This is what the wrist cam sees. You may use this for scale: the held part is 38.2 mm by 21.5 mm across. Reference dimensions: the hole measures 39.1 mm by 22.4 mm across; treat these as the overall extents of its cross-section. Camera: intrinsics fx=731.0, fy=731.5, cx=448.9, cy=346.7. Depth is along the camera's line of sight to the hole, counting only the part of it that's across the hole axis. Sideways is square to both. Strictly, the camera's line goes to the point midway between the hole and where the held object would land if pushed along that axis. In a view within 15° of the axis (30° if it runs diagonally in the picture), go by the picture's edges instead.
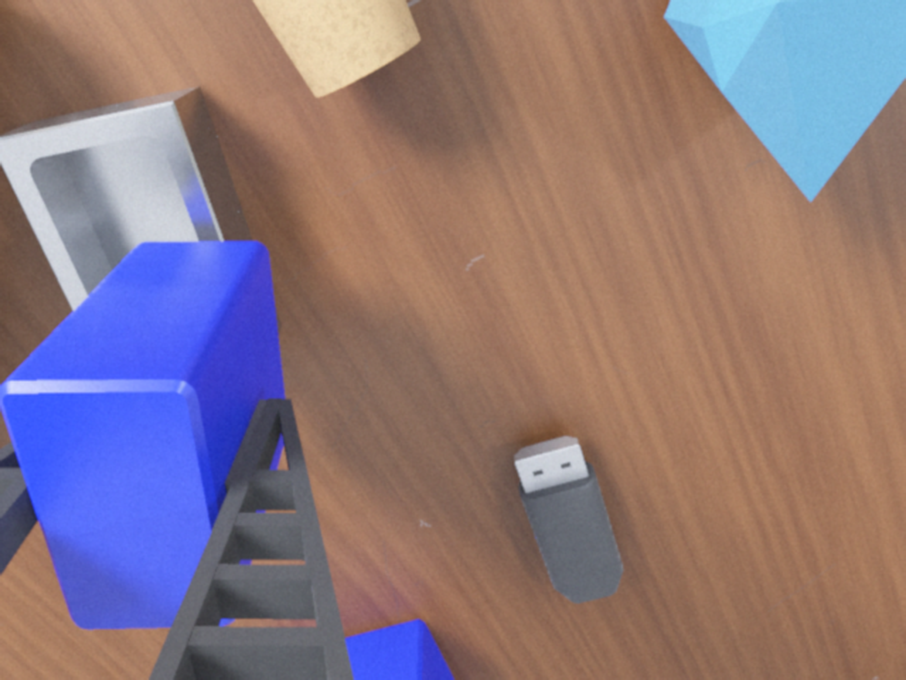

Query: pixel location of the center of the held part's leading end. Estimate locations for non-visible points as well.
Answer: x=217, y=343
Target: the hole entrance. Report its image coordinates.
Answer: x=138, y=260
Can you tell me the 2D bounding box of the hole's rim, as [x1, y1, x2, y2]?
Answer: [23, 132, 239, 369]
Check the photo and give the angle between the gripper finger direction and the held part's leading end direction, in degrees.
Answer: 2
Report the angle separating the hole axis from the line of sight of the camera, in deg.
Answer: 30
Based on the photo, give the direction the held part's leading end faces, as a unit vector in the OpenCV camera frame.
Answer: [-0.04, -0.47, 0.88]
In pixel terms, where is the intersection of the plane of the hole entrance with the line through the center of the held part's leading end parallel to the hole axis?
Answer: x=224, y=331
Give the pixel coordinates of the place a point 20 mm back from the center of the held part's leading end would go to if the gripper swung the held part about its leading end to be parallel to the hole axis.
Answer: x=182, y=406
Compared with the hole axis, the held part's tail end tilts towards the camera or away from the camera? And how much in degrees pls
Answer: 1° towards
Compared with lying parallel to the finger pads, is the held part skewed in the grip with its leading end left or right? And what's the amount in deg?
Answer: 2° left
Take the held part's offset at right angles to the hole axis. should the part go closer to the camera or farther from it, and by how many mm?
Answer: closer to the camera, 2.4 mm
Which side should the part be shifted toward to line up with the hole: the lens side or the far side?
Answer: the lens side
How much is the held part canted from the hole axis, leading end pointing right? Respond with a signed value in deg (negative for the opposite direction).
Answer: -1
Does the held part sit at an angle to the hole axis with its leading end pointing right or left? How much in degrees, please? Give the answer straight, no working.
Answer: 1° left
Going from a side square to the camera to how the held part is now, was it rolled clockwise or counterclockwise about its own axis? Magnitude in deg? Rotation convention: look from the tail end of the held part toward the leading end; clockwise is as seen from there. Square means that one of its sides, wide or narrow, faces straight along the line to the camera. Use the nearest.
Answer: 31° counterclockwise
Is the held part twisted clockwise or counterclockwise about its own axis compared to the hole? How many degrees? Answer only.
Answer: 12° clockwise
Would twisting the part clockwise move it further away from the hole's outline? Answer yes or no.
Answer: Yes
